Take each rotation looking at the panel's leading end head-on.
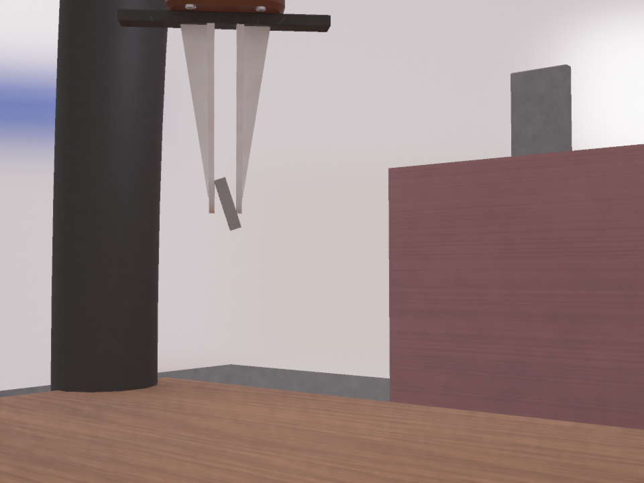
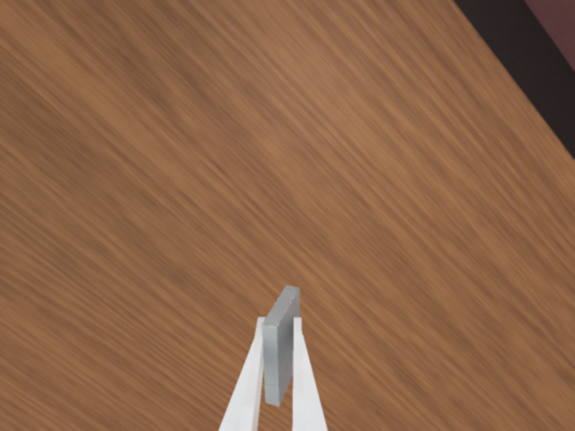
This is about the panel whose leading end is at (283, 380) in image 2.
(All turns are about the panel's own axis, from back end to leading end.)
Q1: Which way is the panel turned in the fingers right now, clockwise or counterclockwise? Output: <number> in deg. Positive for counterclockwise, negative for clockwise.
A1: 18
